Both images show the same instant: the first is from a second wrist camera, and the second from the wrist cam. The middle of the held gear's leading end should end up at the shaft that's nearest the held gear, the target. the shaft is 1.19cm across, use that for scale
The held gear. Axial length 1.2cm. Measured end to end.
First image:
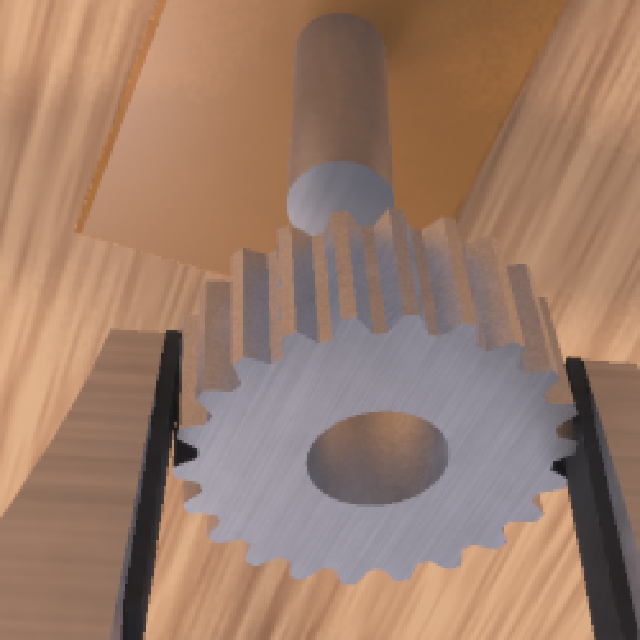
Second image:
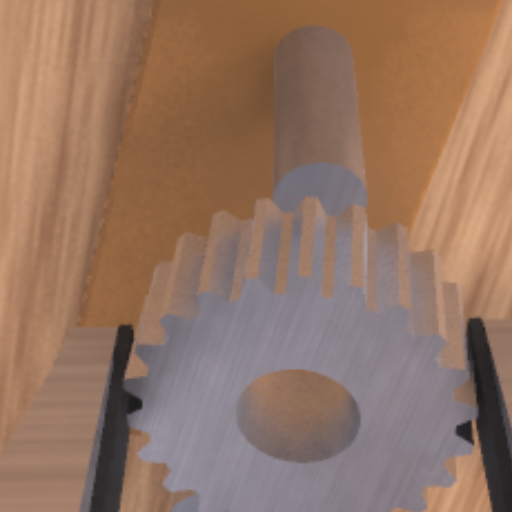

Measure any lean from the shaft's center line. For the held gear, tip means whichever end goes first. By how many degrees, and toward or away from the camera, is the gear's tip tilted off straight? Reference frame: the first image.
4 degrees, toward the camera.

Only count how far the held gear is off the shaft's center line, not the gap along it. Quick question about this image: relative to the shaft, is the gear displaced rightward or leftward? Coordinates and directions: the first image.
It's displaced rightward.

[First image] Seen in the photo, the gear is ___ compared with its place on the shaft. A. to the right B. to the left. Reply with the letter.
A

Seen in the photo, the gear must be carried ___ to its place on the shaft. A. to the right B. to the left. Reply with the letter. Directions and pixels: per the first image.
B

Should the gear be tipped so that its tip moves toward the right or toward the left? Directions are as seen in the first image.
Its tip should move toward the right.
